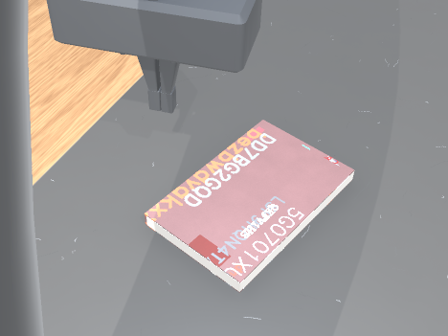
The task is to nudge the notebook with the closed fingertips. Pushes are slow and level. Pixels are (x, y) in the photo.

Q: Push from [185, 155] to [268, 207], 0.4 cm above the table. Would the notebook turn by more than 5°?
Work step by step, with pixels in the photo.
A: In the photo, it goes mostly right.
The center of mass is at [252, 196].
The push's line passes through the center of mass.
Pushing right, through the center of mass, slides it with almost no turn.
Answer: No
